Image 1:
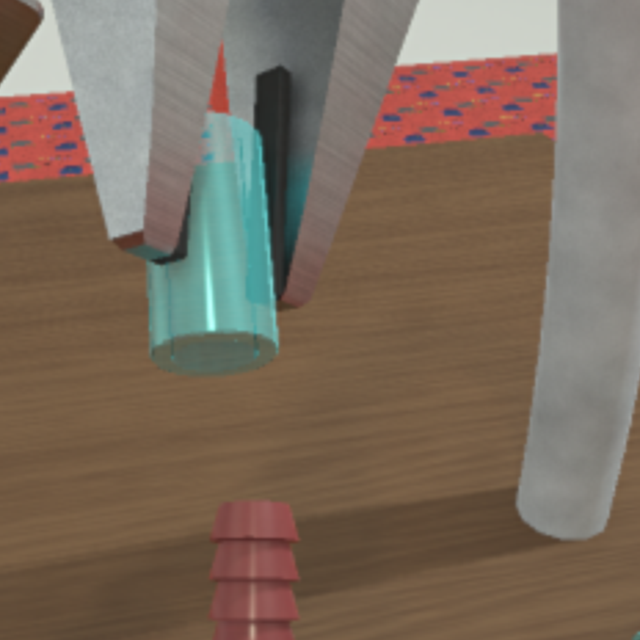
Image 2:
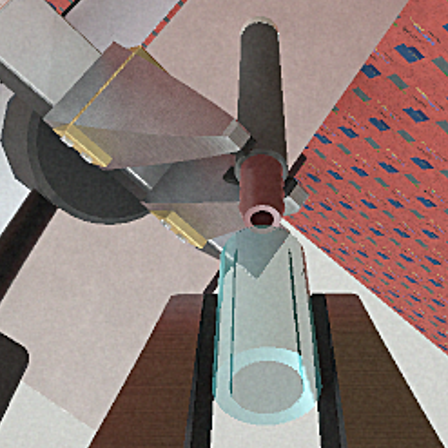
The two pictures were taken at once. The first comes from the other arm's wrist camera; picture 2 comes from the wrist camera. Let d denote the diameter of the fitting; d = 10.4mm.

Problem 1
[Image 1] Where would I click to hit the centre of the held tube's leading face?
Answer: (214, 356)

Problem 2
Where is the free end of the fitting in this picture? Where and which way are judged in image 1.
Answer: (254, 505)

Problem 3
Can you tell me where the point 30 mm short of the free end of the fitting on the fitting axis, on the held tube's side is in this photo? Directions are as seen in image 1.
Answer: (255, 261)

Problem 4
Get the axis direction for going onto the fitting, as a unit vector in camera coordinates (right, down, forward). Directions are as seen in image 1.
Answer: [-0.01, 0.98, -0.22]

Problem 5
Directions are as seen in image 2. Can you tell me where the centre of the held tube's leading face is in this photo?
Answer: (262, 259)

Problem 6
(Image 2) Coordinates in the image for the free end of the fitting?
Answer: (262, 219)

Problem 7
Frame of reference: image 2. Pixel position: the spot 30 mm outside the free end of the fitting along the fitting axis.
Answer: (263, 329)

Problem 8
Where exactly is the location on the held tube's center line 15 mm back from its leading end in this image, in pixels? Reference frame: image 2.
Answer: (264, 315)

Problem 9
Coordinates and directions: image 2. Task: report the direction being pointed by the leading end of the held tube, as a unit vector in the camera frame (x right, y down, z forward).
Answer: [-0.02, -0.45, 0.89]

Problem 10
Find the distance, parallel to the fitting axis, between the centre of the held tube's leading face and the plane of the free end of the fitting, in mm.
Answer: 19.1 mm

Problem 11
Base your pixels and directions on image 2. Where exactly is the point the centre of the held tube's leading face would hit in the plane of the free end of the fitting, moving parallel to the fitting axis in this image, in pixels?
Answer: (261, 196)

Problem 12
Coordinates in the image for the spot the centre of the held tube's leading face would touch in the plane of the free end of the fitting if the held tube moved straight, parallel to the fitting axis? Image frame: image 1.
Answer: (212, 509)

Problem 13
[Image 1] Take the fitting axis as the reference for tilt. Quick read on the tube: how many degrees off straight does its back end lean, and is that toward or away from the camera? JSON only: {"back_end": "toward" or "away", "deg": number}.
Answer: {"back_end": "away", "deg": 5}

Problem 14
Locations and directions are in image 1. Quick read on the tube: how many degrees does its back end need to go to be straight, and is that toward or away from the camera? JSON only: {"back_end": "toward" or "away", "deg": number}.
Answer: {"back_end": "toward", "deg": 5}

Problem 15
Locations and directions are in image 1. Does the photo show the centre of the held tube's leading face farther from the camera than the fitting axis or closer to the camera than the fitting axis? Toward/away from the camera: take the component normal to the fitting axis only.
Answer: farther

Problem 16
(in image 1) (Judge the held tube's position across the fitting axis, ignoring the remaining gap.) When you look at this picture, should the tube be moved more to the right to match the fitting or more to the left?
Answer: right

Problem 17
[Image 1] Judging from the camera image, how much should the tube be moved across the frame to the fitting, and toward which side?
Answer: 5.0 mm toward the right
